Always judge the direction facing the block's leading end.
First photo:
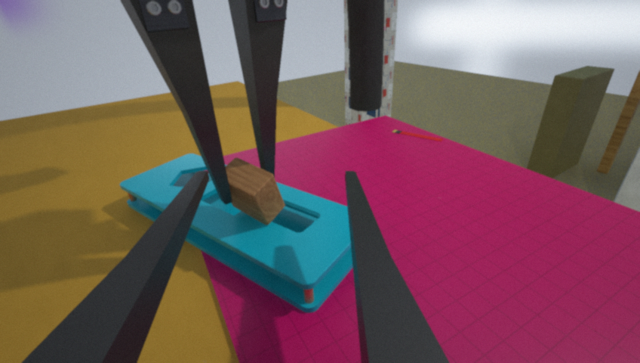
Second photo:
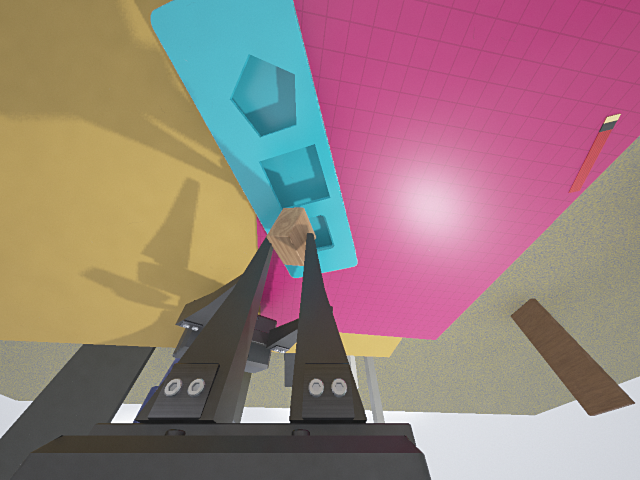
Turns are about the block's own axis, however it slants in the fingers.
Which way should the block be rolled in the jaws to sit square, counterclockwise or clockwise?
counterclockwise

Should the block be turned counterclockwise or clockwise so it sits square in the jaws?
counterclockwise
